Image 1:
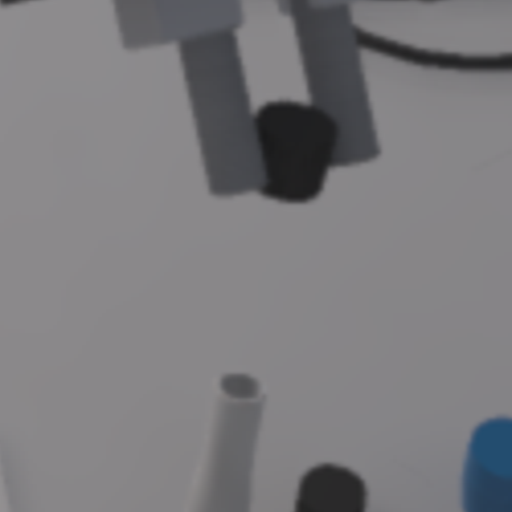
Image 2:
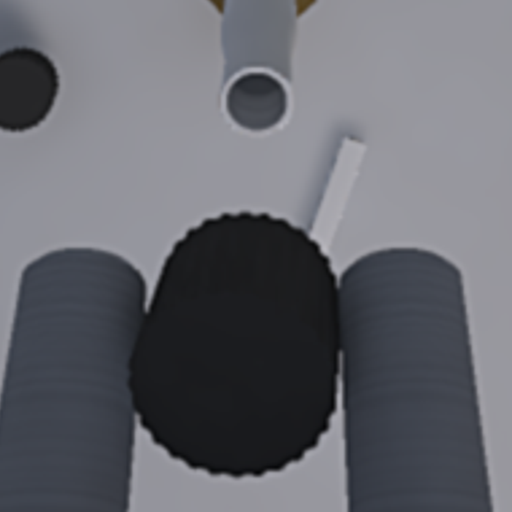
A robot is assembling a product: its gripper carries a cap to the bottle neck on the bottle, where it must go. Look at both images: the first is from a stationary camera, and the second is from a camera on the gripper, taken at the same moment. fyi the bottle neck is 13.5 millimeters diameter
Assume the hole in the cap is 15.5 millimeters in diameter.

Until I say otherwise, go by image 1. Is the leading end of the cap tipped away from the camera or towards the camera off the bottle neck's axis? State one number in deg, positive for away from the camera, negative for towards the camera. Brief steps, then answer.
If it were straight, the cap would be seen about 56° from end-on
It's seen about 59° from end-on
Its rear end leans 59 - 56 = 3° away from the camera, so its leading end points towards the camera
Answer: -3

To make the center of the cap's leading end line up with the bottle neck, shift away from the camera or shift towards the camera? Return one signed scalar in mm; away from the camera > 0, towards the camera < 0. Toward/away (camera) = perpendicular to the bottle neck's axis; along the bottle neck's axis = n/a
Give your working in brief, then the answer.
Image 1: leading end at [282, 180], bottle neck at [241, 386]
Image 2: leading end at [248, 294], bottle neck at [256, 101]
Let g be the gap along the axis, d the offset away from image 1's camera, and s the offset to the right in image 1
s ≈ 0.5 mm
In image 1 it looks 52.0 mm out along the axis: 0.78 g + 0.62 d = 52.0
In image 2 it looks -0.1 mm across the axis (right is positive): -0.62 d - 0.79 s = -0.1
Solving: g = 67.0 mm, d = -0.5 mm
Answer: +0.5
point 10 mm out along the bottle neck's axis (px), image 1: [246, 356]
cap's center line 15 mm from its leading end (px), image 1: [295, 129]
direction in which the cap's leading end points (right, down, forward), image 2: [0.07, -0.24, 0.97]
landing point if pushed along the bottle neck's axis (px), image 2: [256, 97]
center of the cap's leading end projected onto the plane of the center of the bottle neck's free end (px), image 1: [242, 388]
